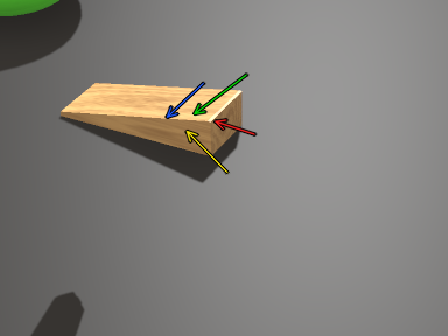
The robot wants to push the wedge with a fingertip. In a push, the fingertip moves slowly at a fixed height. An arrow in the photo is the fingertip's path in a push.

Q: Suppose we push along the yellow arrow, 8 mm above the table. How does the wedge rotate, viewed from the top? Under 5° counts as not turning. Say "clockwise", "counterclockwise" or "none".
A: counterclockwise
